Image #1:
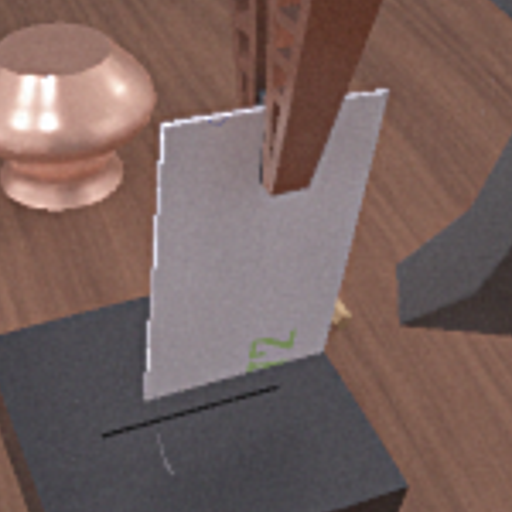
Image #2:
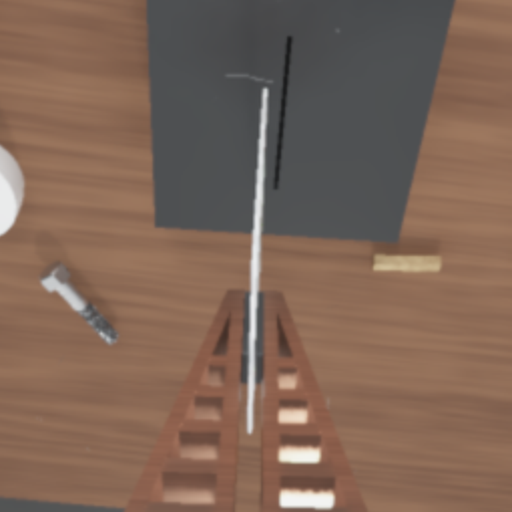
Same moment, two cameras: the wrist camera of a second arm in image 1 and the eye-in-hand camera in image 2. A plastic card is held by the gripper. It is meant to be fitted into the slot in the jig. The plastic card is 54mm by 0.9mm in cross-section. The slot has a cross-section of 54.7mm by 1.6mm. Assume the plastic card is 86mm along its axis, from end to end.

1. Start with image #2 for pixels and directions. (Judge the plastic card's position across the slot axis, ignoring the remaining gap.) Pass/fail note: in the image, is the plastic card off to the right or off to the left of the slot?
Off to the left

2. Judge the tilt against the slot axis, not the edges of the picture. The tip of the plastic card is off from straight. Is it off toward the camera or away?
toward

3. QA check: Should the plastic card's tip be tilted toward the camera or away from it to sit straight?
The tip should be tilted 2.0° away from the camera.

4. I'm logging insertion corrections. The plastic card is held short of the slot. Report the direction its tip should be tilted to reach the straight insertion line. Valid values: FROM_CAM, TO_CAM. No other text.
FROM_CAM

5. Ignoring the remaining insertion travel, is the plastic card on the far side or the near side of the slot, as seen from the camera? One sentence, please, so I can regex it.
It is on the far side.

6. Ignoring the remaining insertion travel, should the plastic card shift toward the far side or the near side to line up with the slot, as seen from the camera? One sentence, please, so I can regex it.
It should shift toward the near side.

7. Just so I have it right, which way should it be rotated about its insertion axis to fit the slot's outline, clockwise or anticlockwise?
Clockwise
